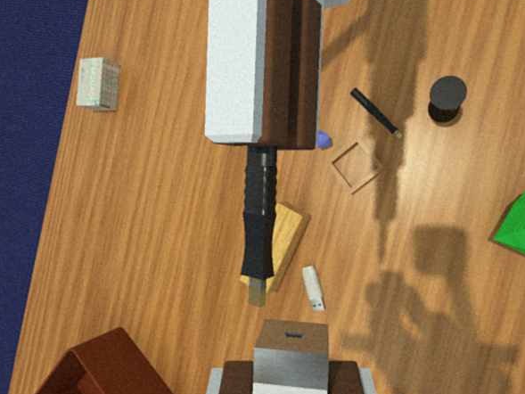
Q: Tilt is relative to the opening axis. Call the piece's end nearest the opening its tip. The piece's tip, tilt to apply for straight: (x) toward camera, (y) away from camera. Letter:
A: y
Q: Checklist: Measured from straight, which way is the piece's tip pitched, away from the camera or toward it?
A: The tip is pitched 3° toward the camera.
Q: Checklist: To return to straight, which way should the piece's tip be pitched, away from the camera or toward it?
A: The tip should be pitched 3° away from the camera.
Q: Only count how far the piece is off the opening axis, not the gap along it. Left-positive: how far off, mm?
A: 9 mm
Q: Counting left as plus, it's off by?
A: 9 mm
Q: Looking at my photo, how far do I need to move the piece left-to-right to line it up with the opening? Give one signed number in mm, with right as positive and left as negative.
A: +9 mm
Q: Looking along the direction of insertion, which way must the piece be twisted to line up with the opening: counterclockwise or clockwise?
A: counterclockwise
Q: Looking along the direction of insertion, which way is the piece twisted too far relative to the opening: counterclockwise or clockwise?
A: clockwise
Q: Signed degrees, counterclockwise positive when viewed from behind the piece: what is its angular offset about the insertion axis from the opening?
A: -26
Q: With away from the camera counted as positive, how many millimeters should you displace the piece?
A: -2 mm
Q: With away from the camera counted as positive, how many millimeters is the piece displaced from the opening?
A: 2 mm
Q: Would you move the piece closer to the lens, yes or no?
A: Yes
